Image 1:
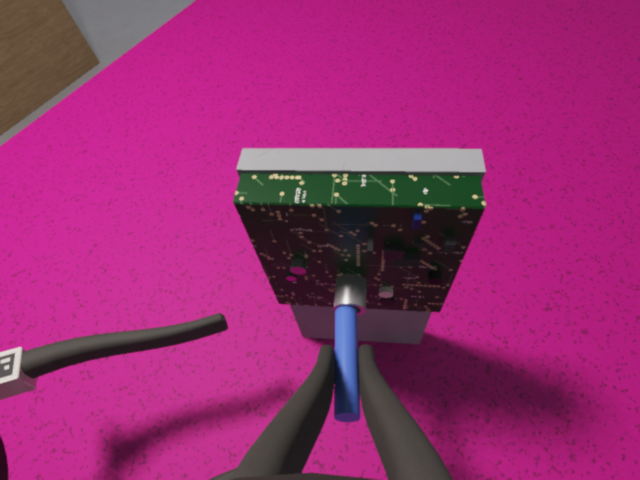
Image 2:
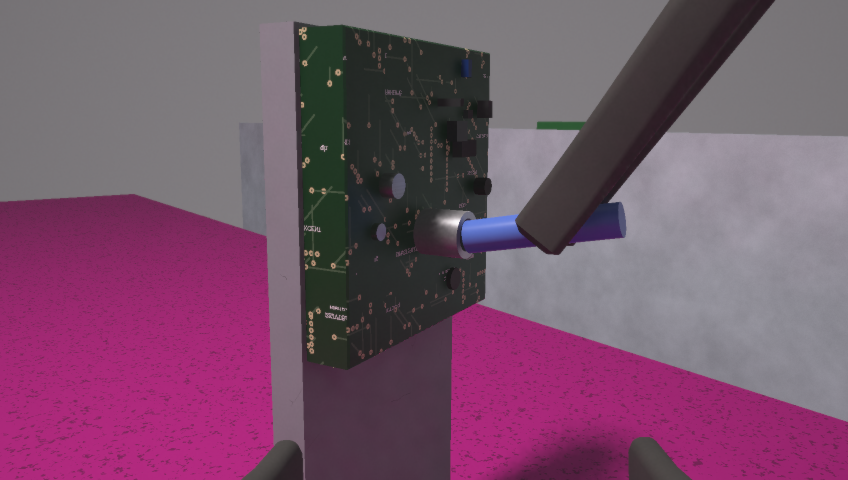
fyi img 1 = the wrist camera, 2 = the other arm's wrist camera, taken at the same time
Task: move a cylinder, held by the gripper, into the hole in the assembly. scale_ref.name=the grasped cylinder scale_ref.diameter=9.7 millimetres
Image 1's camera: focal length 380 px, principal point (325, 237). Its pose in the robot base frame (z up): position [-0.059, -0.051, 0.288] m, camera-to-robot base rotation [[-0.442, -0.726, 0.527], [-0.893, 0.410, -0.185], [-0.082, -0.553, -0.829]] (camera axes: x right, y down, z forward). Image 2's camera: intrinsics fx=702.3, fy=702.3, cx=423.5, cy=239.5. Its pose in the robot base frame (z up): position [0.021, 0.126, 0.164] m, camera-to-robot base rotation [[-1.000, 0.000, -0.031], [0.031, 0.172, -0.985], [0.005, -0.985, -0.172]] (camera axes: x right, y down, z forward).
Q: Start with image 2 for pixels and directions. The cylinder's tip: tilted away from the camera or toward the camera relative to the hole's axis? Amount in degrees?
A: toward, 2°
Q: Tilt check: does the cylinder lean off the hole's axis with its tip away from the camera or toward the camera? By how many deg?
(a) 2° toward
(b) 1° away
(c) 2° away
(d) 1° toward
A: a
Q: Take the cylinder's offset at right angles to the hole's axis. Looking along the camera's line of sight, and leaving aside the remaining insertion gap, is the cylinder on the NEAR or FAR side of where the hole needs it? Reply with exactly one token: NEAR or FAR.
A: NEAR
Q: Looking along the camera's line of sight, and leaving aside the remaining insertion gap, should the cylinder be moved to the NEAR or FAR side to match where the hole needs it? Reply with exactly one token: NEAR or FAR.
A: FAR
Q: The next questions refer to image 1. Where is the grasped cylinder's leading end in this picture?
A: (346, 312)
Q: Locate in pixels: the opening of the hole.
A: (349, 309)
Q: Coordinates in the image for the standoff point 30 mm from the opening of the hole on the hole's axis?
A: (345, 380)
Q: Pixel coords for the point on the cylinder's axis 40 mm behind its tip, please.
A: (347, 404)
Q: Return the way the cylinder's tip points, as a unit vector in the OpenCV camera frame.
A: [0.03, -0.72, 0.69]
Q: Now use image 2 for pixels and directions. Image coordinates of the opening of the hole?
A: (467, 235)
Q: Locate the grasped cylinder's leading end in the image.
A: (468, 237)
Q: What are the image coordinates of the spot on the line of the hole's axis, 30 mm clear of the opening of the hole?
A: (564, 244)
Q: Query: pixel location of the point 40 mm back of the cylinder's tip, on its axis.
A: (604, 221)
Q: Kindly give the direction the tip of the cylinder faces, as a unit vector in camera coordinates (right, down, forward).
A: [-0.89, 0.10, 0.45]
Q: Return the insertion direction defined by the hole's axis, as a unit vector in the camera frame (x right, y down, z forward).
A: [-0.87, -0.09, 0.49]
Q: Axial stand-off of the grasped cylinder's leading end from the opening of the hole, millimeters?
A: 1.1 mm
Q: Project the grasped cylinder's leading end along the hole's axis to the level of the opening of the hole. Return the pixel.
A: (465, 236)
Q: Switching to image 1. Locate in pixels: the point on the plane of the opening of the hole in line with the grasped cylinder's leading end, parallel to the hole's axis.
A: (346, 310)
